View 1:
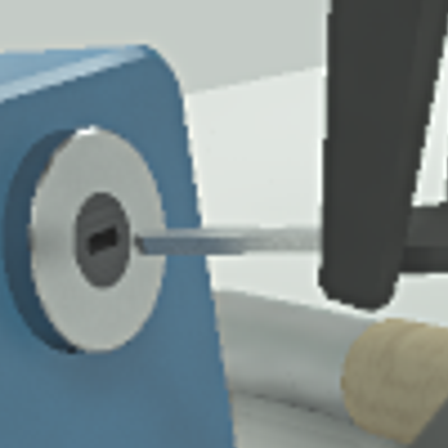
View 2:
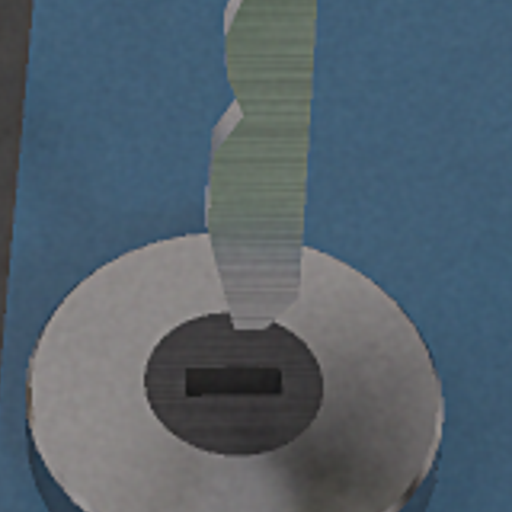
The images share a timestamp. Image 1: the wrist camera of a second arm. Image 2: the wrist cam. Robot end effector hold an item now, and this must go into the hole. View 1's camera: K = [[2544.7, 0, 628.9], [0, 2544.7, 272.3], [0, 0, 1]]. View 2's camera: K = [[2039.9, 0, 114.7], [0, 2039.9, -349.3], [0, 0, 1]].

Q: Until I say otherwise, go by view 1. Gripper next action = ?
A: Move the item 0.0008 m away from the camera. Then slide it straight in.
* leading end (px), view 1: (139, 241)
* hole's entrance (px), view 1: (102, 240)
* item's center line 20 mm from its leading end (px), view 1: (272, 239)
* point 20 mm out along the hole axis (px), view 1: (233, 238)
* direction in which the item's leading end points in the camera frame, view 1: [-0.91, 0.01, 0.41]
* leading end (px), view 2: (248, 316)
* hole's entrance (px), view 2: (233, 381)
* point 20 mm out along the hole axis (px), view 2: (242, 166)
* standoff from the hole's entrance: 0.0063 m
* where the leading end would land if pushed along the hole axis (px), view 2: (245, 381)
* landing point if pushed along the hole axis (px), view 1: (98, 242)
